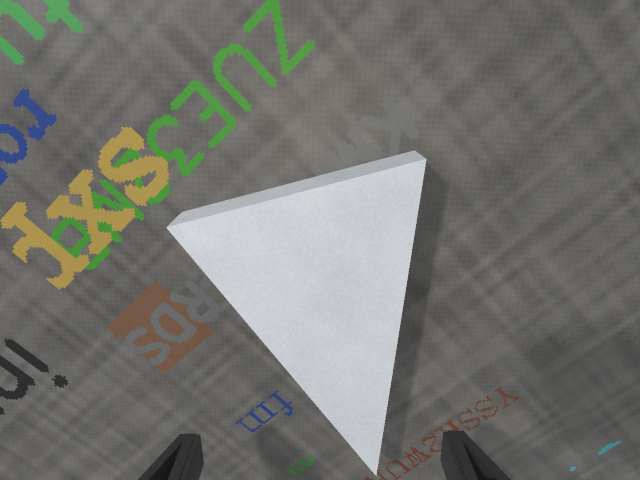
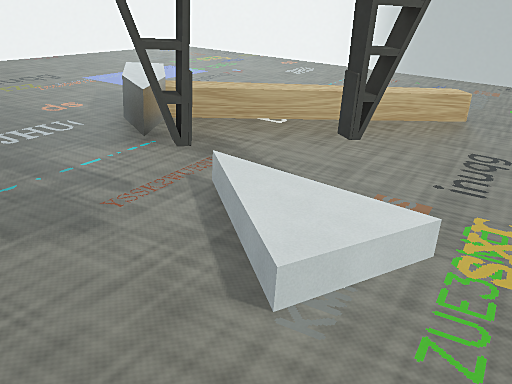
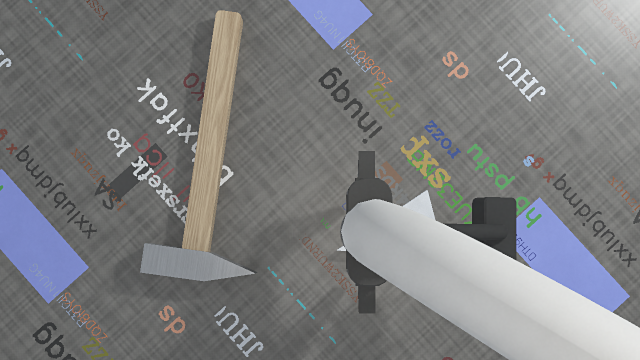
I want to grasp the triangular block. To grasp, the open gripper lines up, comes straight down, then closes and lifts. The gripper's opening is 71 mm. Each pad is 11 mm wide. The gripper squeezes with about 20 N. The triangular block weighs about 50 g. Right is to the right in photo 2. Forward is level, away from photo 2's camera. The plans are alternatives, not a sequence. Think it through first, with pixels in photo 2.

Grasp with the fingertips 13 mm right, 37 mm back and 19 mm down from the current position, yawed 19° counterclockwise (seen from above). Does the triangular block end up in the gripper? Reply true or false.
Open fingertips: [226, 239] and [365, 199]
Their height above the table: 8 mm
Way in: clear.
The fingers overlap it by 7 mm from their tips.
Width at the pads: 51 mm
Once gripped, the pads press on it about 20° from head-on.
Weight: about 50 g
Center of mass: [300, 220], 1 mm horizontally from the middle of where it's gripped
The pads can hold that.
Answer: true

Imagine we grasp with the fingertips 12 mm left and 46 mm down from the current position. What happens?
Open fingertips: [159, 241] and [305, 226]
Their height above the table: -19 mm
Way in: a finger hits the table at [156, 198].
Answer: A finger hits the table on the way in.
